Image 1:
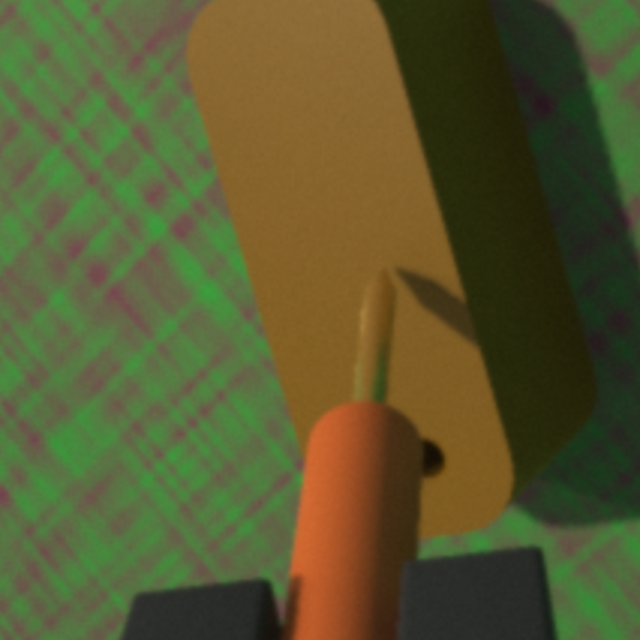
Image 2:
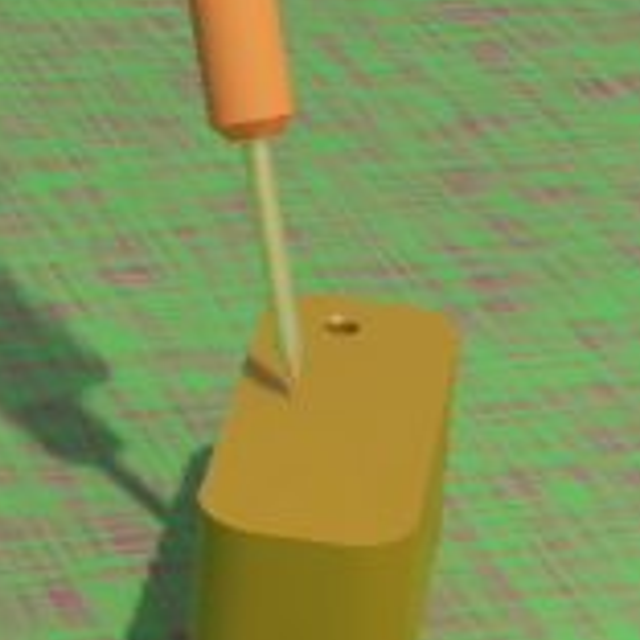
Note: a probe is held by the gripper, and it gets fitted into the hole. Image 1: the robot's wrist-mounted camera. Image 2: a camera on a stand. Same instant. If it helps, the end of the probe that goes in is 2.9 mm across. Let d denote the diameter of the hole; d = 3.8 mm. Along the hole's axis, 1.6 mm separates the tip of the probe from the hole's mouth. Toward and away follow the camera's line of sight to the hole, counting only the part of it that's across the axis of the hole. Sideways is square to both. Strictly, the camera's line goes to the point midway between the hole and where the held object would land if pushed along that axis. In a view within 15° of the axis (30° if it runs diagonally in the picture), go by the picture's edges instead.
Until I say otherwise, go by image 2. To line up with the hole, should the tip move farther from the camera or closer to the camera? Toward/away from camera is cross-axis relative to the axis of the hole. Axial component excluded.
Farther

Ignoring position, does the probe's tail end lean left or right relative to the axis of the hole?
Left

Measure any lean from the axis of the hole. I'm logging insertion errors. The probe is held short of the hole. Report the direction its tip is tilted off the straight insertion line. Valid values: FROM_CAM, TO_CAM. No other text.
TO_CAM
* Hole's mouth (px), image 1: (424, 460)
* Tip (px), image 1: (382, 269)
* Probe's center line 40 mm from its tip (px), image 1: (356, 545)
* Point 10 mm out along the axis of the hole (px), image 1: (379, 501)
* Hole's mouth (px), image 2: (340, 325)
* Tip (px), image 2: (296, 387)
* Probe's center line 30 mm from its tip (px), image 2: (248, 102)
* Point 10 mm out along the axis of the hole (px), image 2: (347, 241)
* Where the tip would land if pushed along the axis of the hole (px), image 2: (295, 400)
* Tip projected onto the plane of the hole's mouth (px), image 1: (390, 264)
